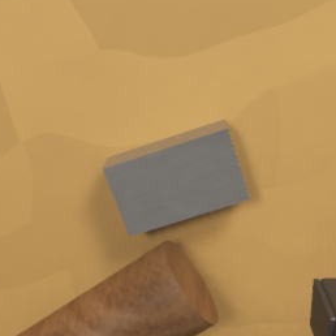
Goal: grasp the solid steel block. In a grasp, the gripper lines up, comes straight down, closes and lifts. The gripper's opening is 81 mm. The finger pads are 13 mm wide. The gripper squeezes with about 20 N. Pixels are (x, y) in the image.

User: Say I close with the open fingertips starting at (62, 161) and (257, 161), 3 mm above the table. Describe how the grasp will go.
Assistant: It's held firmly, and lifts cleanly.
